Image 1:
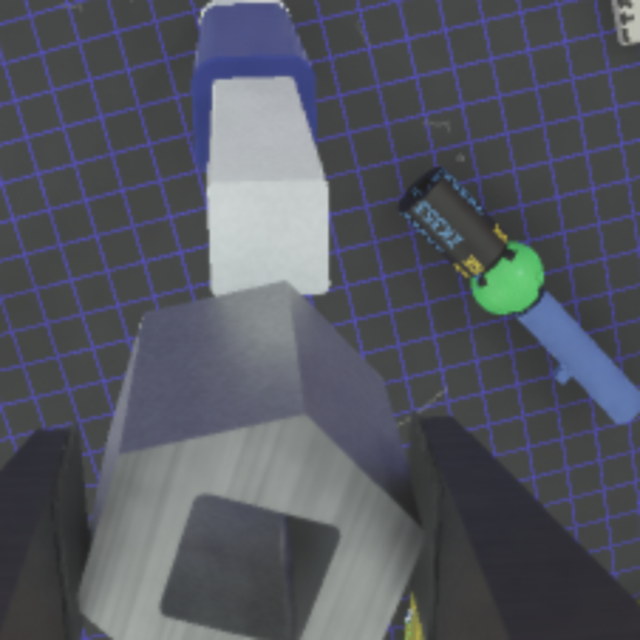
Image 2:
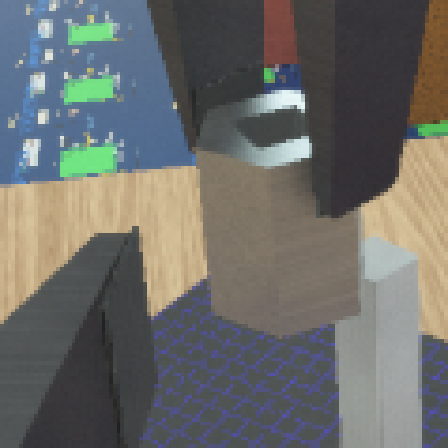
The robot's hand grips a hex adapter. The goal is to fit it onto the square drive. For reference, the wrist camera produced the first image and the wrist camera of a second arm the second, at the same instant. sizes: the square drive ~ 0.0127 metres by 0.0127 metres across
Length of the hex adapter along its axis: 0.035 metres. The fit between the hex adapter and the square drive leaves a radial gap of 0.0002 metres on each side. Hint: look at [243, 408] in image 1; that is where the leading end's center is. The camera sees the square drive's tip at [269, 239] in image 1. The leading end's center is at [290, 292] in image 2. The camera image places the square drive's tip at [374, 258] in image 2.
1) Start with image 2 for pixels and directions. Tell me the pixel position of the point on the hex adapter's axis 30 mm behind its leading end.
[279, 150]
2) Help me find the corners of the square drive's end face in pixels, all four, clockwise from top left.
[328, 259], [373, 235], [420, 256], [375, 282]
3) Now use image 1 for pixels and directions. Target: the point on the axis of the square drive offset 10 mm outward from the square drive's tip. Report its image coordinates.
[272, 268]
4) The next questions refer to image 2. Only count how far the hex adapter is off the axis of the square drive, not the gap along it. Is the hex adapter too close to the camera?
Yes.
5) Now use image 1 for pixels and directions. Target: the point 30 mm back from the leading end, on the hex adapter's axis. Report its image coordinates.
[247, 545]
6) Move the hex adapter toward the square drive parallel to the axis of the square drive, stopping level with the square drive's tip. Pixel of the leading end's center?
[243, 407]
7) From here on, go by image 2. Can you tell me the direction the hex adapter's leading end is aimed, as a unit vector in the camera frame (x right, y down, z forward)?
[0.04, 0.91, 0.42]
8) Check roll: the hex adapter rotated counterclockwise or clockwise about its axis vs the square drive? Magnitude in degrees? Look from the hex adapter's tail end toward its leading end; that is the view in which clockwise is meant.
clockwise, 18°
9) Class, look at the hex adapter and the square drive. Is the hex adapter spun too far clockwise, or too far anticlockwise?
clockwise
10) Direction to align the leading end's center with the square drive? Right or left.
right
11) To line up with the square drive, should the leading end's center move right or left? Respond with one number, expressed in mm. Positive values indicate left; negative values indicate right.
-16.5
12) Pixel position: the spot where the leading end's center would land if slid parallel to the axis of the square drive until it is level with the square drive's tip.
[290, 292]
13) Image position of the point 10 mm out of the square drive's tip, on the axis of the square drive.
[372, 213]
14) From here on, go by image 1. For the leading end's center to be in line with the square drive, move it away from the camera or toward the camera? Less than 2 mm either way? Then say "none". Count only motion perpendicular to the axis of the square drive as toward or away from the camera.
toward
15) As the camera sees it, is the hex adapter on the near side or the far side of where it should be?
the far side
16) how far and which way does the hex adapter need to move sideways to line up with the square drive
3.9 mm right
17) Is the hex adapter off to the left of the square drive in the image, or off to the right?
It's off to the left.
